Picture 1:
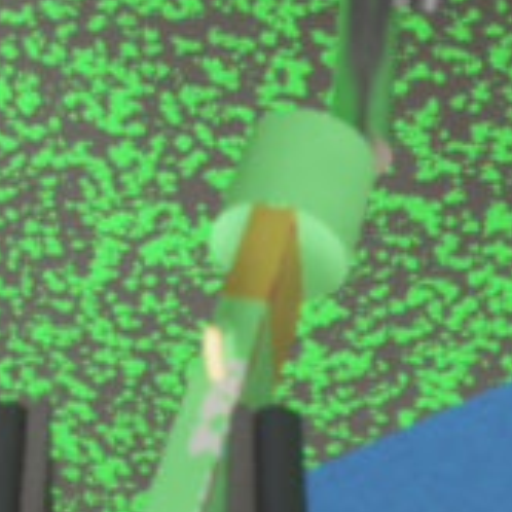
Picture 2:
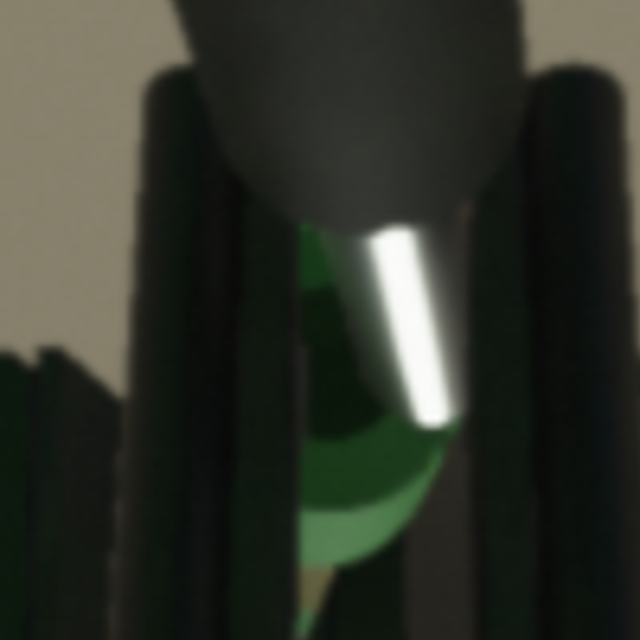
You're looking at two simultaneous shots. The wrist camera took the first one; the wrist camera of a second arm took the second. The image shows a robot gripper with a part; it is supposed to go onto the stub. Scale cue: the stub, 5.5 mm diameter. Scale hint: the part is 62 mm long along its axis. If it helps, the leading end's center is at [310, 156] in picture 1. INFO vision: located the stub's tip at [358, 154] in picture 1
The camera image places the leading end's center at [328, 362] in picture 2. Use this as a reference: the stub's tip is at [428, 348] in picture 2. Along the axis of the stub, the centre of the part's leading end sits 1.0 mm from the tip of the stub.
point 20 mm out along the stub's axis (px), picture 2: [452, 457]

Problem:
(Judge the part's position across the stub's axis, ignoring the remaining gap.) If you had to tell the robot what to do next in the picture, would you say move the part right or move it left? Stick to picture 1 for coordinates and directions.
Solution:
I'd say move it right.

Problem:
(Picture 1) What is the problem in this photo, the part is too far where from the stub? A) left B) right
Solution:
A
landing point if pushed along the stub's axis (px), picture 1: [311, 148]
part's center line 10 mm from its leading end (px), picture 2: [308, 420]
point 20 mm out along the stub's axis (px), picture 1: [345, 344]

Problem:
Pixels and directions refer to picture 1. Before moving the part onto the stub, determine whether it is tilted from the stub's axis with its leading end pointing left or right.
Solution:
right

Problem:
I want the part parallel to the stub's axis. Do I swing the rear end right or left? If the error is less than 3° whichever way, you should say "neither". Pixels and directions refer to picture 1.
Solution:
right
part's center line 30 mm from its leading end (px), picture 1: [214, 446]

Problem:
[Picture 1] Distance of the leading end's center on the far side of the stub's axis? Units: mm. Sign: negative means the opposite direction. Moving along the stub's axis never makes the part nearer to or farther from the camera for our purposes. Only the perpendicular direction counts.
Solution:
-0.2
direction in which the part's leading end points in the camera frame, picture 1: [0.29, -0.60, 0.74]
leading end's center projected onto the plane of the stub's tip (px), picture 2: [326, 357]
